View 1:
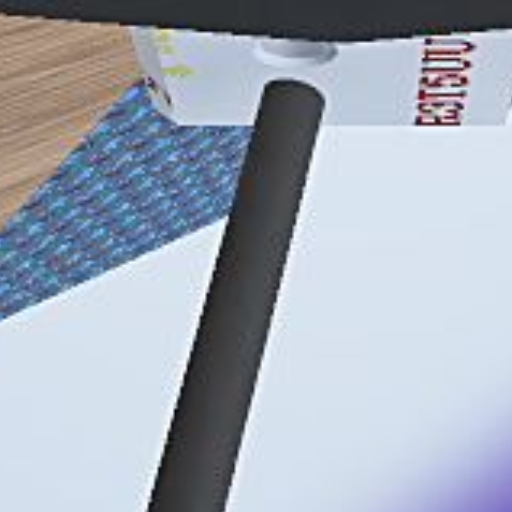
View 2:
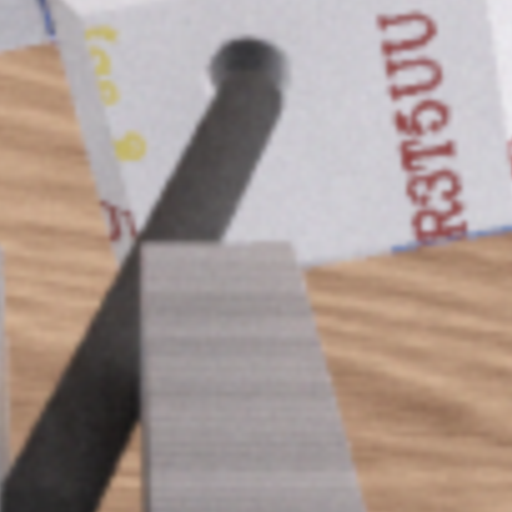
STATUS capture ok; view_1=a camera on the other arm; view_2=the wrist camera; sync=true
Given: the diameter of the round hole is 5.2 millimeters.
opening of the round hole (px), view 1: [295, 52]
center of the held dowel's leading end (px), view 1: [294, 96]
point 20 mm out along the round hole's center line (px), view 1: [291, 326]
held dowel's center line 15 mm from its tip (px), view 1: [245, 283]
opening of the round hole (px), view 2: [246, 75]
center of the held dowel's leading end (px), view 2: [249, 101]
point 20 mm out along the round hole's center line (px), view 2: [264, 239]
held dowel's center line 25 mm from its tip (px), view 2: [171, 256]
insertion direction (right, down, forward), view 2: [-0.01, -0.57, 0.82]
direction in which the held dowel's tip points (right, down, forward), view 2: [0.23, -0.41, 0.88]
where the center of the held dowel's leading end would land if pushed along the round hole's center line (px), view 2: [246, 75]
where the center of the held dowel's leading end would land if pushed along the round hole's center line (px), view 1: [295, 51]
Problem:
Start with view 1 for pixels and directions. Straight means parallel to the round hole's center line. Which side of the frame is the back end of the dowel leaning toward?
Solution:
Left
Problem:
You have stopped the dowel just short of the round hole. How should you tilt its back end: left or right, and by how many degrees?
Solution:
Right, 12°
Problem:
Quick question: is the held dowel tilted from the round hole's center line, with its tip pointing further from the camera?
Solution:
yes
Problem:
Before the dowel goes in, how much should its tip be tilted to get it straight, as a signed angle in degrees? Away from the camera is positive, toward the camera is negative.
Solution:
-12°
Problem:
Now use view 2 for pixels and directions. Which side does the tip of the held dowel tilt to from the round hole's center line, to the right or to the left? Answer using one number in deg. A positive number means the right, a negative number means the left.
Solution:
13
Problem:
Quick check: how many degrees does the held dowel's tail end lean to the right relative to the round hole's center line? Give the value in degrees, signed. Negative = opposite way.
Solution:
-13
